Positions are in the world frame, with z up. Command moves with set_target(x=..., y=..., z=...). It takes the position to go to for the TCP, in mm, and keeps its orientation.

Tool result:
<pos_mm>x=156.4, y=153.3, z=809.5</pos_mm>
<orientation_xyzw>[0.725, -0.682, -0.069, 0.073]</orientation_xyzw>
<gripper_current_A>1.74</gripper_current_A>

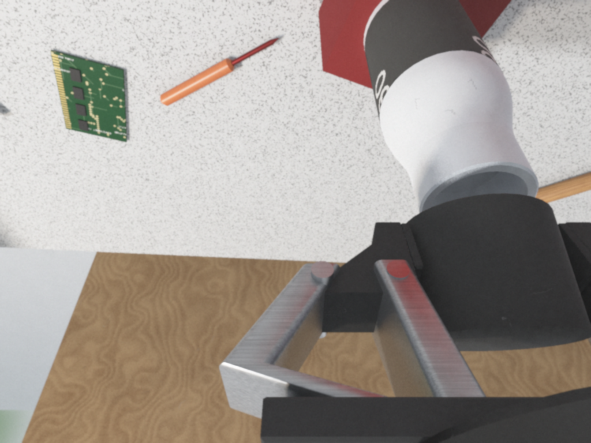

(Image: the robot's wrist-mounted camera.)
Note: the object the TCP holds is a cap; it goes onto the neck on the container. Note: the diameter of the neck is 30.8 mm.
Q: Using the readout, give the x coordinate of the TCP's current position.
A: 156.4

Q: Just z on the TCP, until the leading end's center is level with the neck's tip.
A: set_target(x=156.4, y=153.3, z=800.4)

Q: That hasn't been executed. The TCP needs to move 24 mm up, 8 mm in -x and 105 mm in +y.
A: set_target(x=148.4, y=258.3, z=833.5)
